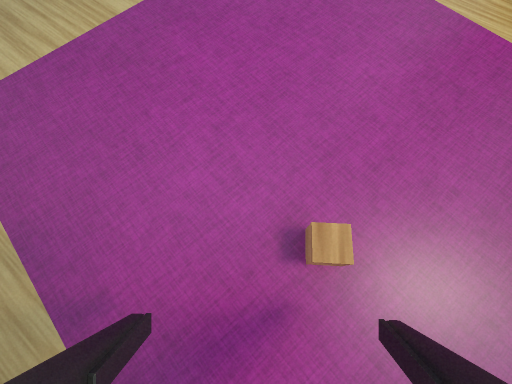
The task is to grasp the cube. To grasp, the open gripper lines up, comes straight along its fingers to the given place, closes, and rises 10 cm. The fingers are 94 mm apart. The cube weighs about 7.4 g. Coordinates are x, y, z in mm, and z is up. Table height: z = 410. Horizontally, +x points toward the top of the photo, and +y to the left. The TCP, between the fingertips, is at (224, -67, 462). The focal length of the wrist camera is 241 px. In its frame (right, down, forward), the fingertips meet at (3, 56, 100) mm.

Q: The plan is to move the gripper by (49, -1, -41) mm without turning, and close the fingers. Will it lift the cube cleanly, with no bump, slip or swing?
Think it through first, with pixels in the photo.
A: Open fingertips: (192, 227) and (337, 229)
Their height above the table: 11 mm
Way in: a finger hits the cube at (348, 239).
Answer: No
